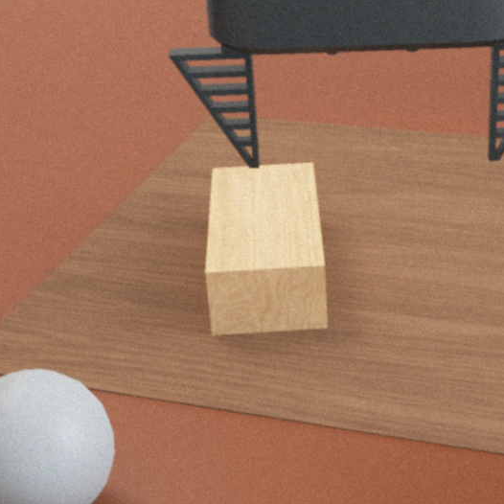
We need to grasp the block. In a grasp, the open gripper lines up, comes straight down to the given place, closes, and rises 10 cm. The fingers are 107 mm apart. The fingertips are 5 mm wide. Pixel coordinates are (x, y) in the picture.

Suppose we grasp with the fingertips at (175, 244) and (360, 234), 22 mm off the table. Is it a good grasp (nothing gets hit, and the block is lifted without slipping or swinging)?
Yes
